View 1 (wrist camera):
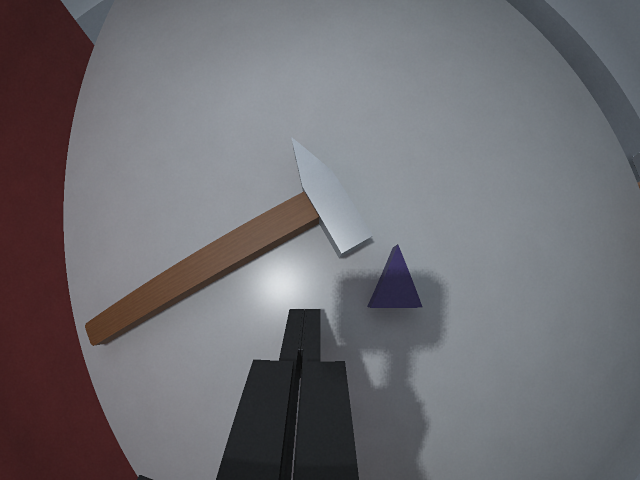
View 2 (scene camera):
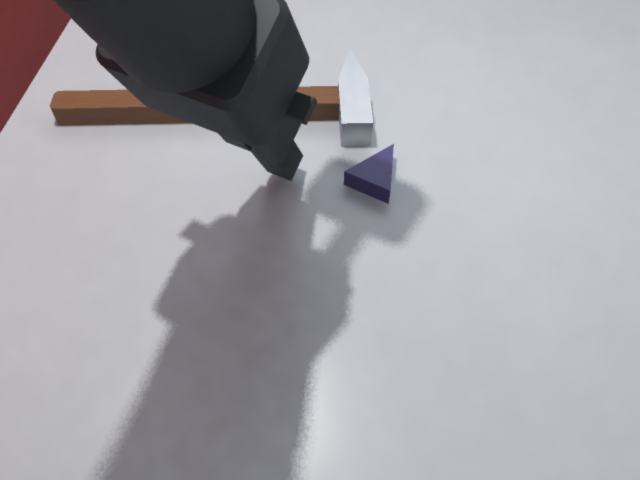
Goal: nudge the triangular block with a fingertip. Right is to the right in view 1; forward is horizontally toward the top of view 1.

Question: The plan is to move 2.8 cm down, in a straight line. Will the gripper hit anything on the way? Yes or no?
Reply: Yes

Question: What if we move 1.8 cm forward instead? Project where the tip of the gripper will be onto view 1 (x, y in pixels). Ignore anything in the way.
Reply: (305, 294)

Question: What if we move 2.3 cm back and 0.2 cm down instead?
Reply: (305, 355)

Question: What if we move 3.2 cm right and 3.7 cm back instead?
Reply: (353, 374)

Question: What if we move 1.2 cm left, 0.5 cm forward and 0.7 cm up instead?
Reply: (285, 315)

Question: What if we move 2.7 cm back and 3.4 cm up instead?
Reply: (302, 376)

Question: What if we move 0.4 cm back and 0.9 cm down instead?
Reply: (306, 326)
